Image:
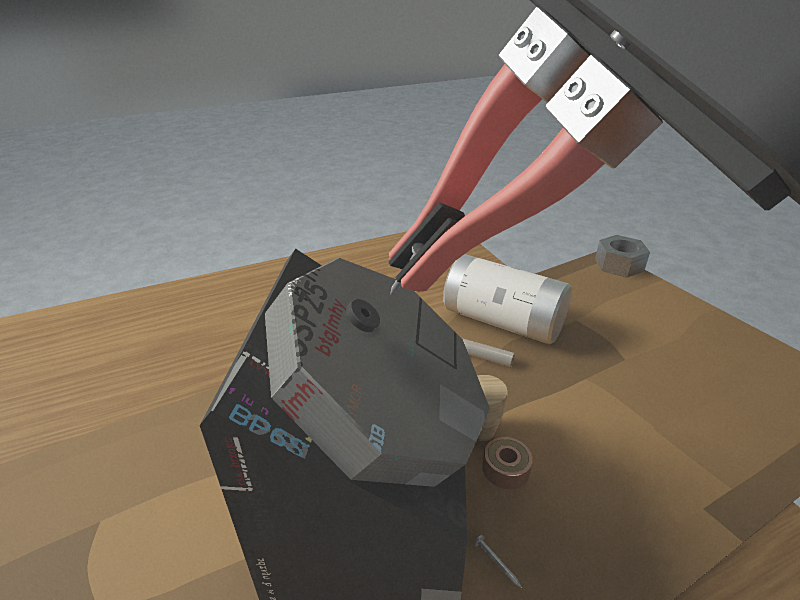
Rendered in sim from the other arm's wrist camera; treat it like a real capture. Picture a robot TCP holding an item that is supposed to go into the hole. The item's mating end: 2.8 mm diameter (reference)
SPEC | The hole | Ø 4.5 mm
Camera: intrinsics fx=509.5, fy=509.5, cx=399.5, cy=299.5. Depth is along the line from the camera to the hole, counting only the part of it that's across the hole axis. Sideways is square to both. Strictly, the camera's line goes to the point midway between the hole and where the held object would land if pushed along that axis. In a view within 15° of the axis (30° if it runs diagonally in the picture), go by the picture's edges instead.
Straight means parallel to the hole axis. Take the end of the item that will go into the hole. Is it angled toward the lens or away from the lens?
Away from the lens
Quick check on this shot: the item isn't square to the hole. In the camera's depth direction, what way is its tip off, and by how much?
Away from the camera, 18°
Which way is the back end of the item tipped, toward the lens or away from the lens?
Toward the lens
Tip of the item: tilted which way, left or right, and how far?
6° to the right
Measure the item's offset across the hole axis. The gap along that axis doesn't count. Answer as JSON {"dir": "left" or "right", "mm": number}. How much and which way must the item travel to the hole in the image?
{"dir": "left", "mm": 2.6}
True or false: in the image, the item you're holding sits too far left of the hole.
False
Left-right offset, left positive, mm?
-2.6 mm
